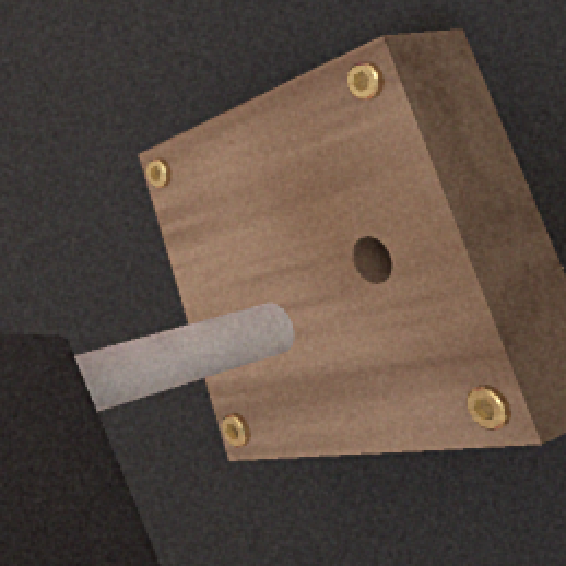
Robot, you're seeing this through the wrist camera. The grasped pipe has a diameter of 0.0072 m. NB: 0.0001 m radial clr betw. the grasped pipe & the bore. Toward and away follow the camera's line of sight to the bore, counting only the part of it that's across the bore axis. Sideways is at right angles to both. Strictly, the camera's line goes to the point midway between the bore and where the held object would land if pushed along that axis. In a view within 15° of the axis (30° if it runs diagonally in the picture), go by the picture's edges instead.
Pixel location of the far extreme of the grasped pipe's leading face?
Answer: [258, 332]
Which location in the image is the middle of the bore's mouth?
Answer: [371, 259]
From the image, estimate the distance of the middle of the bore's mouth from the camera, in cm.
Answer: 17.4 cm
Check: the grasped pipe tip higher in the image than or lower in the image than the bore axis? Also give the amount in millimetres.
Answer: Lower, 5.7 mm
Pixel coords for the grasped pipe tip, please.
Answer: [274, 327]
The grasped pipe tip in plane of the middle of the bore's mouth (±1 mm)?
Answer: No
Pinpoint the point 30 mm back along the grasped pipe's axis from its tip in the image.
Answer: [113, 375]
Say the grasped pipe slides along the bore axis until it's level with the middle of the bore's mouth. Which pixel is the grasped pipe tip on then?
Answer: [380, 296]
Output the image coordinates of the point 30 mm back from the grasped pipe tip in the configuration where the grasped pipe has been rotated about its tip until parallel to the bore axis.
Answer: [113, 375]
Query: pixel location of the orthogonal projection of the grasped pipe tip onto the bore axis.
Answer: [266, 287]
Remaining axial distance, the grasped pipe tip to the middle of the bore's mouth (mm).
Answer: 23.9 mm
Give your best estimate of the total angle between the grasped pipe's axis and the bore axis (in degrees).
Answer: 0°
